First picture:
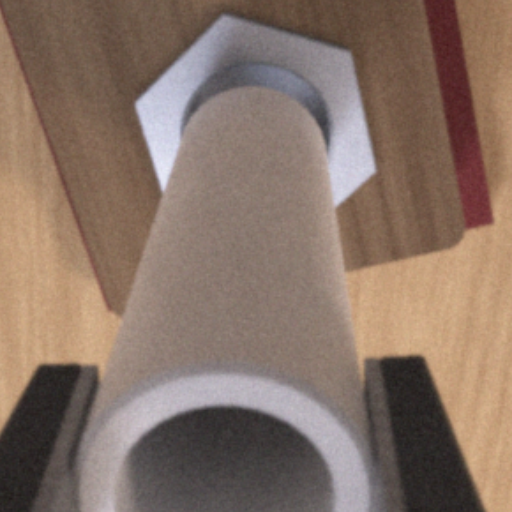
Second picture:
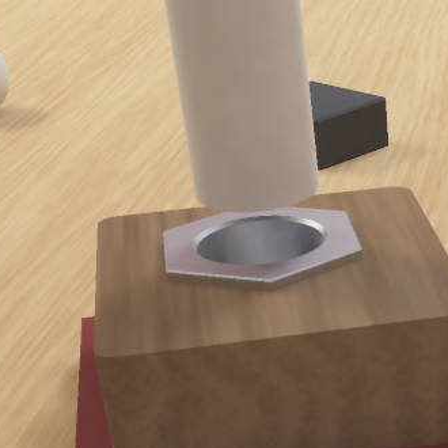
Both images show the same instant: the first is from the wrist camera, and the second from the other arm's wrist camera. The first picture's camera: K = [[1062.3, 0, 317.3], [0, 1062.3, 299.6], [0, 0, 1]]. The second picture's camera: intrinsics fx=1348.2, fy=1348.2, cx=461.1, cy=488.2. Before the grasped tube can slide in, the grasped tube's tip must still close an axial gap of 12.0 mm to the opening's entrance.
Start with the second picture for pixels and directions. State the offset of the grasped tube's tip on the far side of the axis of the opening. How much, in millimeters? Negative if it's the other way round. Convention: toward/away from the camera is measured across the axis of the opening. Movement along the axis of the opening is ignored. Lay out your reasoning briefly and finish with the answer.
The second picture: tip at (257, 188), opening at (260, 239)
The first picture: tip at (253, 160), opening at (257, 138)
Let g be the gap along the axis, d the offset away from the second picture's camera, and s the offset to the right in the second picture
s ≈ 0.8 mm
In the second picture it looks 11.5 mm out along the axis: 0.94 g + 0.35 d = 11.5
In the first picture it looks 4.2 mm out along the axis: 0.29 g + 0.92 d + 0.26 s = 4.2
Solving: g = 12.0 mm, d = 0.5 mm
Final answer: 0.5
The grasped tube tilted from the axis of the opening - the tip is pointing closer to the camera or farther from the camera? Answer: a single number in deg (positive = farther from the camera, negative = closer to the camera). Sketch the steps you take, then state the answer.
Tip at (257, 188)
30 mm back along its center line: (240, 57)
If it were straight, that would be at (241, 56)
The difference has a component of 1.2 px closer to the camera
At about 1.11 px/mm, that's 1.2 / 1.11 = 1.1 mm
Its back end leans asin(1.1 / 30) = 2° that way, so its tip points farther from the camera
Final answer: 2
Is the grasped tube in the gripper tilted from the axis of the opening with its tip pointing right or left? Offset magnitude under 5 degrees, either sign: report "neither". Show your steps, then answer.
Tip at (257, 188)
30 mm back along its center line: (240, 57)
If it were straight, that would be at (241, 56)
The difference has a component of 1.4 px left
At about 4.6 px/mm, that's 1.4 / 4.6 = 0.3 mm
Its back end leans asin(0.3 / 30) = 1° that way, so its tip points right
Final answer: neither
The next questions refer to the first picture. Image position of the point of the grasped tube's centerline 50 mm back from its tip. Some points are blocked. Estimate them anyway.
(245, 251)
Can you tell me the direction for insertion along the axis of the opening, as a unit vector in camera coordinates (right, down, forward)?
[-0.03, -0.43, 0.90]
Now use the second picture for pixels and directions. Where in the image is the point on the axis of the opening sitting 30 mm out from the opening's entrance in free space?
(244, 112)
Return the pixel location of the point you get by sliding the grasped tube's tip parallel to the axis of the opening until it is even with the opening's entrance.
(263, 237)
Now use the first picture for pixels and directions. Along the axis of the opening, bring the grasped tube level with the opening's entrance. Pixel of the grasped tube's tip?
(254, 141)
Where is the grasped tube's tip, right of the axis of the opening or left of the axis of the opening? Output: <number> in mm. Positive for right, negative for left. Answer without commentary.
-0.6
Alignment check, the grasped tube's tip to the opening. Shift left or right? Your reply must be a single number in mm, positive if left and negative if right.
-0.6
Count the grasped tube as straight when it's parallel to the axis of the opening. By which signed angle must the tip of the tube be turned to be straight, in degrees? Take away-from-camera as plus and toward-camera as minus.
-2°
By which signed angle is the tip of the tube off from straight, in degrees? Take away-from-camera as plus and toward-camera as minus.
+2°
